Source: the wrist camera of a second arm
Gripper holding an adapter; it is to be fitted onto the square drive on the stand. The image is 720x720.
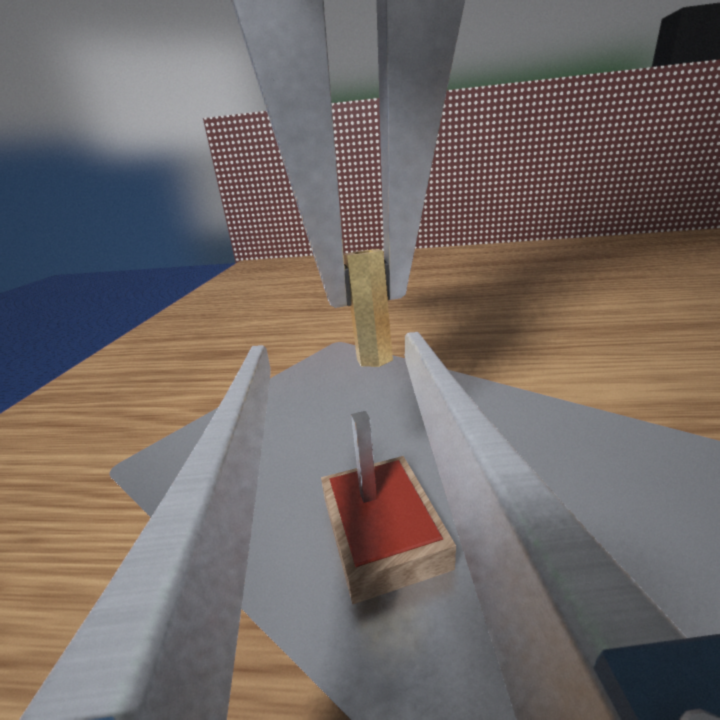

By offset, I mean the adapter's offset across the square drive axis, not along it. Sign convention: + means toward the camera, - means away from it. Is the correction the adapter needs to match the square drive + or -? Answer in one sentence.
The correction is +.
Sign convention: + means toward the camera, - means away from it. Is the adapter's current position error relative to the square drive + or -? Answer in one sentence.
The error is -.
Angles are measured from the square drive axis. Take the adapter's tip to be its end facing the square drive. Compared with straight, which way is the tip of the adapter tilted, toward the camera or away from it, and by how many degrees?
Toward the camera, 5.9°
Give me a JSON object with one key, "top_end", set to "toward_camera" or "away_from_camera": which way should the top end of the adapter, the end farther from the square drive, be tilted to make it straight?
{"top_end": "toward_camera"}
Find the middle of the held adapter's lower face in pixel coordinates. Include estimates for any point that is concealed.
[374, 360]
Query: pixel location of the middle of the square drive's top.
[360, 416]
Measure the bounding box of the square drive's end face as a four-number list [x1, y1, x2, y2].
[350, 410, 370, 422]
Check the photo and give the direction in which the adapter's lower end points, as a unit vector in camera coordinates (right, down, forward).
[0.12, 0.93, 0.35]
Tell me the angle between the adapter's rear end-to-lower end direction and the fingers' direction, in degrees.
10.8 deg
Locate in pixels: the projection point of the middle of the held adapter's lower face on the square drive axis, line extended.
[356, 379]
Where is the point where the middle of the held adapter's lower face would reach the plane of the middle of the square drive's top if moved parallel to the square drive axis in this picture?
[377, 395]
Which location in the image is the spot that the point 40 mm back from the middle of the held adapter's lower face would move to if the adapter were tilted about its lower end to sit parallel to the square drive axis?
[367, 263]
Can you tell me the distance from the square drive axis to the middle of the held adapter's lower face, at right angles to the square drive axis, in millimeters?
16.5 mm
